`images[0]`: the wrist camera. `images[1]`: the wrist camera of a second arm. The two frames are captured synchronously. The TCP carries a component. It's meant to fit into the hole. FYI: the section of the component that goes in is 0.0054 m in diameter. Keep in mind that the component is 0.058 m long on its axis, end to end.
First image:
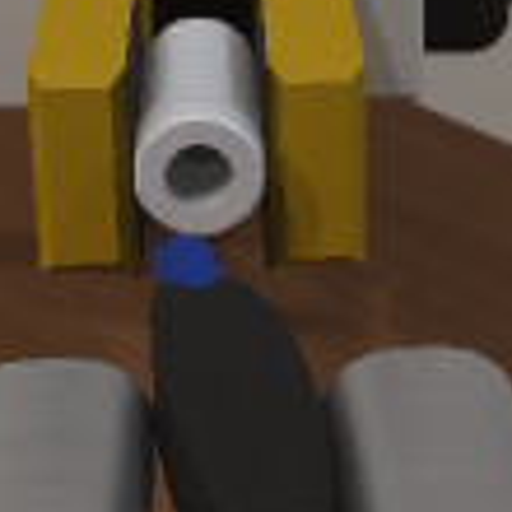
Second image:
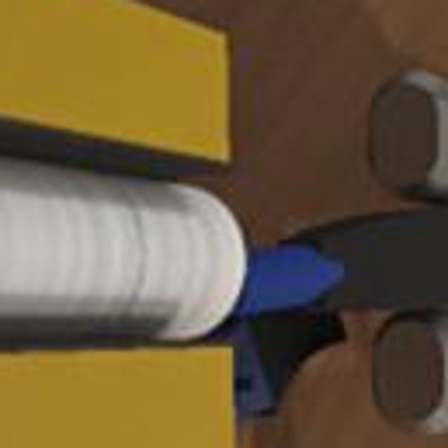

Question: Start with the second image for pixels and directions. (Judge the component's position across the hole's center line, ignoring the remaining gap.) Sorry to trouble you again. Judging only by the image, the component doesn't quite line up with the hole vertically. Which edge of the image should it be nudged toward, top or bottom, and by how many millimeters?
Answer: Top, 1.6 mm
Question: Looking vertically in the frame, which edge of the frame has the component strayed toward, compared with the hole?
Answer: The bottom edge
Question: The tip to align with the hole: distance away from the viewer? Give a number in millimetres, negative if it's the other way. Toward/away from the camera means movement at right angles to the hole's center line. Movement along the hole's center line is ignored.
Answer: -3.3
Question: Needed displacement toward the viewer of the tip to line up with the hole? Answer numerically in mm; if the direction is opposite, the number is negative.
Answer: 3.3
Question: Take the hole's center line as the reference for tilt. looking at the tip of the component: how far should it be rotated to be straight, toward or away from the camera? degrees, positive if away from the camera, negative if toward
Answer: -6°
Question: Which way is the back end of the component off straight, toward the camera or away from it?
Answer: Toward the camera, by 6°.
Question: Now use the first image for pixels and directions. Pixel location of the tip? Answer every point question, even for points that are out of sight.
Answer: [184, 264]
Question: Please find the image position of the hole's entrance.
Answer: [199, 177]
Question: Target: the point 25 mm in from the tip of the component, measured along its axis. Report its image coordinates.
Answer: [217, 364]
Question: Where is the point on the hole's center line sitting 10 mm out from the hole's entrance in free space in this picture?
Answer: [199, 221]
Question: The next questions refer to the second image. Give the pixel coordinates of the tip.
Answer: [219, 285]
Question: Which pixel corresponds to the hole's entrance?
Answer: [181, 262]
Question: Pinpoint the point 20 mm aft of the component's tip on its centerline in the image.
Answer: [349, 267]
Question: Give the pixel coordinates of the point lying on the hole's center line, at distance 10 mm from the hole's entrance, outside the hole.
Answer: [249, 267]
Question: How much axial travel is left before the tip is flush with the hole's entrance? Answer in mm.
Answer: 10.9 mm
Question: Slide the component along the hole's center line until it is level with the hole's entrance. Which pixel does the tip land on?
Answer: [143, 282]
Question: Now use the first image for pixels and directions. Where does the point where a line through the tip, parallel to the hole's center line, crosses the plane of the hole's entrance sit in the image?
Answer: [185, 214]
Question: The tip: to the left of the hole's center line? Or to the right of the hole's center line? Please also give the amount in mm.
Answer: Left, 1.2 mm
